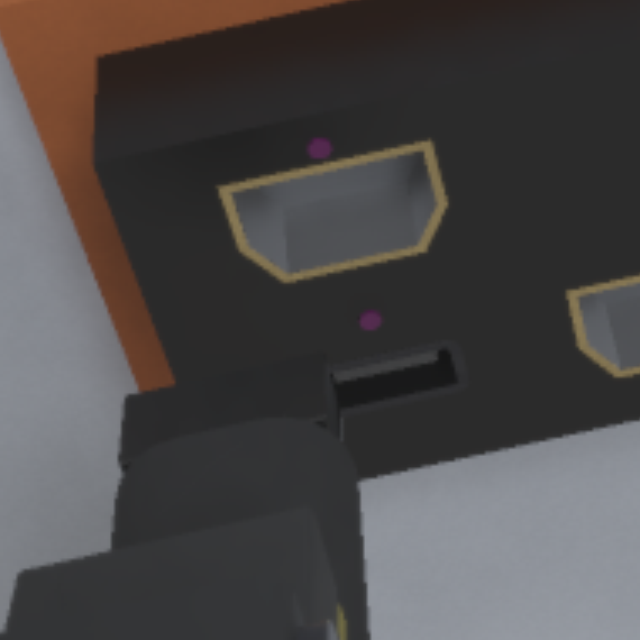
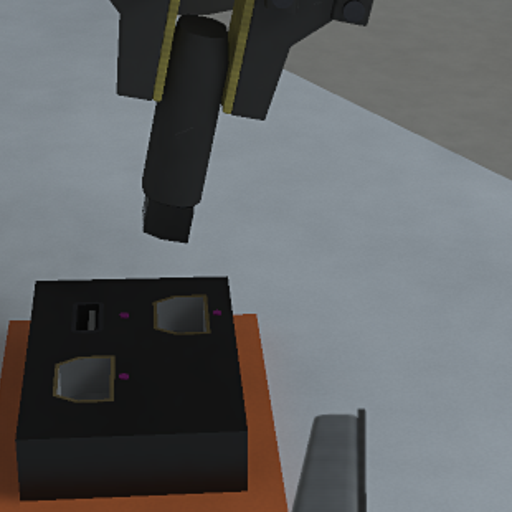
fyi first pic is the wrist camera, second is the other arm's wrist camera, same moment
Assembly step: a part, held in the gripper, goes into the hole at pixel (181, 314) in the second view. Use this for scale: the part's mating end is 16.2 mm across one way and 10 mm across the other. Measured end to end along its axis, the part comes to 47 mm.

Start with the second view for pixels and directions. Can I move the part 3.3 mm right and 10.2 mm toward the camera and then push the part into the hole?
No. Tilt the part's rear end 11 deg left, pivoting on its tip. Then make that move, and push it straight in.
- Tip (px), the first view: [239, 422]
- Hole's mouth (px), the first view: [340, 216]
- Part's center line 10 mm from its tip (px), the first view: [238, 504]
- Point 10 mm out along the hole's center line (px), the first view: [348, 299]
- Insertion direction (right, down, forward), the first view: [-0.10, -0.53, 0.84]
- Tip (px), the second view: [164, 225]
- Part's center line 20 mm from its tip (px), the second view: [180, 144]
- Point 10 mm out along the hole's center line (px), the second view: [180, 275]
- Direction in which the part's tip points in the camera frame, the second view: [-0.23, 0.87, 0.44]
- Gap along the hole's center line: 17.6 mm
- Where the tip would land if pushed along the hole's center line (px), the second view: [165, 294]
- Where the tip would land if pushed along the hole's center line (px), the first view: [232, 267]
